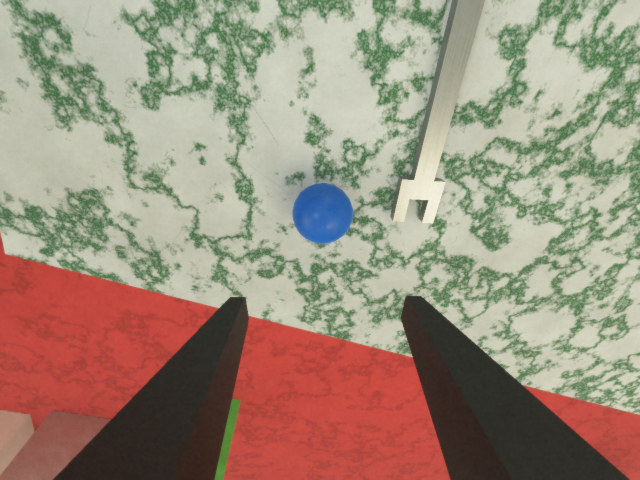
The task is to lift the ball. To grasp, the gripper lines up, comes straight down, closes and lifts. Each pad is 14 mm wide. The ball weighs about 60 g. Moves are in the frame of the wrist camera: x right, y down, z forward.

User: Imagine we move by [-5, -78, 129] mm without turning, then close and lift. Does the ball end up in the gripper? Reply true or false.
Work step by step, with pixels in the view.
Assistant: Open fingertips: [280, 185] and [354, 186]
Their height above the table: 30 mm
Way in: clear.
The fingers overlap it by 19 mm from their tips.
They only catch its edge, so the first finger pushes it aside.
Answer: false

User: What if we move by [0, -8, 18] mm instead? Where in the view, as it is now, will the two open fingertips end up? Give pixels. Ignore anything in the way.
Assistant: [256, 281] and [392, 281]

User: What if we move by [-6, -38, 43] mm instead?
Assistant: [256, 224] and [370, 224]

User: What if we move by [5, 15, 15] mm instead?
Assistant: [265, 332] and [403, 330]

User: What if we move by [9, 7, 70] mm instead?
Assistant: [288, 292] and [385, 291]

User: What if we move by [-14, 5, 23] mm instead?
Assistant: [232, 307] and [363, 306]

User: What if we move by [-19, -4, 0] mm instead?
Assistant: [203, 299] and [360, 298]

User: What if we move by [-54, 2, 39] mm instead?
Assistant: [170, 293] and [288, 293]

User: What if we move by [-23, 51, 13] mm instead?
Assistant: [205, 408] and [346, 406]
